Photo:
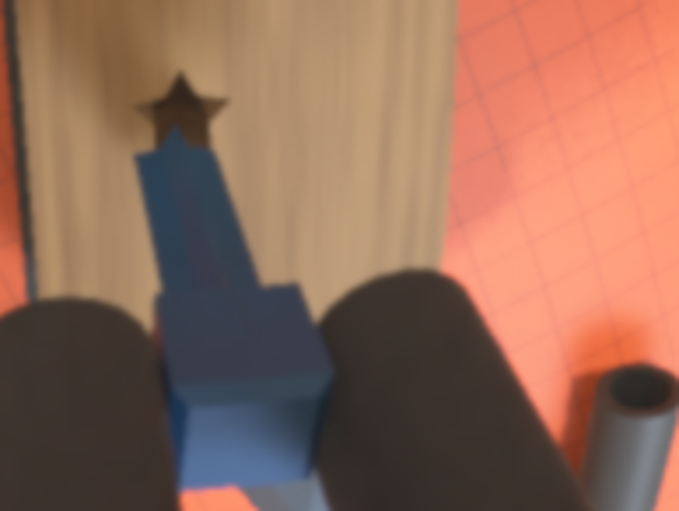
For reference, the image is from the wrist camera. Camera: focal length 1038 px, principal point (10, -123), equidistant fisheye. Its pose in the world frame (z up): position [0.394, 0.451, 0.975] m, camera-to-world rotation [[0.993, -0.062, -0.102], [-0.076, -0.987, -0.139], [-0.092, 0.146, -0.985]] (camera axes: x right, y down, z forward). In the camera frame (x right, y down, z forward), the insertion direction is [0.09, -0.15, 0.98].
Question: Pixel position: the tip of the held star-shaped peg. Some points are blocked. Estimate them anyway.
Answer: (173, 161)
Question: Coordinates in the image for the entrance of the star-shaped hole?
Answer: (181, 117)
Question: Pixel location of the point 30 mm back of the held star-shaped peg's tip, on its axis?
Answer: (234, 390)
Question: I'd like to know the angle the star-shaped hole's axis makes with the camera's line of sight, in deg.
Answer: 22 deg
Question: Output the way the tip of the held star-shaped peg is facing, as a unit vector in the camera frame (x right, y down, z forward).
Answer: [0.00, -0.27, 0.96]
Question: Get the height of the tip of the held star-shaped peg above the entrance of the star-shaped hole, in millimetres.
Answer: 3.6 mm
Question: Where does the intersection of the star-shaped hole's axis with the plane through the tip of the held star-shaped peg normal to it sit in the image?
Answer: (184, 132)
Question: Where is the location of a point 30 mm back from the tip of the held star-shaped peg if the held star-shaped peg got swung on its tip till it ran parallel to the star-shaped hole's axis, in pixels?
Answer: (196, 348)
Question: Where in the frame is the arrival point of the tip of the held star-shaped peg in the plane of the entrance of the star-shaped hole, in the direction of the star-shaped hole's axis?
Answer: (170, 145)
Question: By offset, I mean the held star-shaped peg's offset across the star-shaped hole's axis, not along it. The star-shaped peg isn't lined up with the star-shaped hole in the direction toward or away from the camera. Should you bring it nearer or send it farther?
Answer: Nearer
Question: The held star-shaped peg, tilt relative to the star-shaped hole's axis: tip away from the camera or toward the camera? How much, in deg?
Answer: Toward, 8 deg
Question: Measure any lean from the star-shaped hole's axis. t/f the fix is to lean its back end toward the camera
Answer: true
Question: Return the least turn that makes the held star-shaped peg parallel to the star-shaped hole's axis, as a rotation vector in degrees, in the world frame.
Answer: [-8, -5, 0]
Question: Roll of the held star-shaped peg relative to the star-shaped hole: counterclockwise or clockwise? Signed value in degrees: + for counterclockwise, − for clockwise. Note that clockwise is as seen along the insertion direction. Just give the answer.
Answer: -3
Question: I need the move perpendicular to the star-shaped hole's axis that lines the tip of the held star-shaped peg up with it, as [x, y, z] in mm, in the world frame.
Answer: [1.1, 2.7, 0.0]
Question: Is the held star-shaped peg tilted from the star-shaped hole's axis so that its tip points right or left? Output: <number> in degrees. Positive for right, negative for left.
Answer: -4
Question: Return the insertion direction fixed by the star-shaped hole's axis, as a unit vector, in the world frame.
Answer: [0.00, 0.00, -1.00]
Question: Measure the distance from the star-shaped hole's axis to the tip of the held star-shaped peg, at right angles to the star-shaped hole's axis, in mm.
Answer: 3.0 mm
